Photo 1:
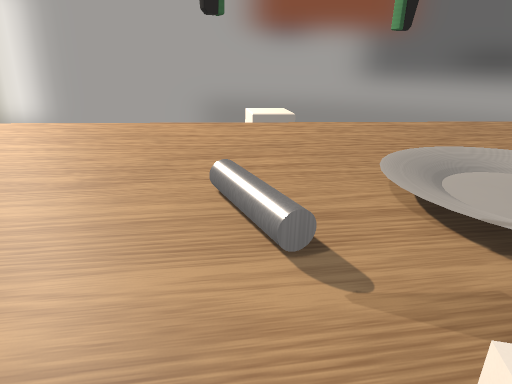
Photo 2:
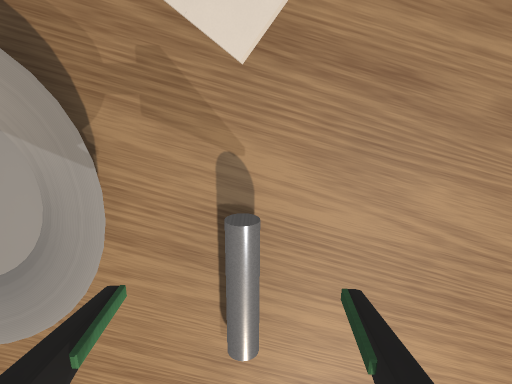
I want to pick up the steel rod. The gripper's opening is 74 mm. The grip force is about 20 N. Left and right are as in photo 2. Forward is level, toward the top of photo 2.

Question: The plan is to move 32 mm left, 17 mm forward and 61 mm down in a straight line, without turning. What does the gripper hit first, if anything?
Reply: Nothing
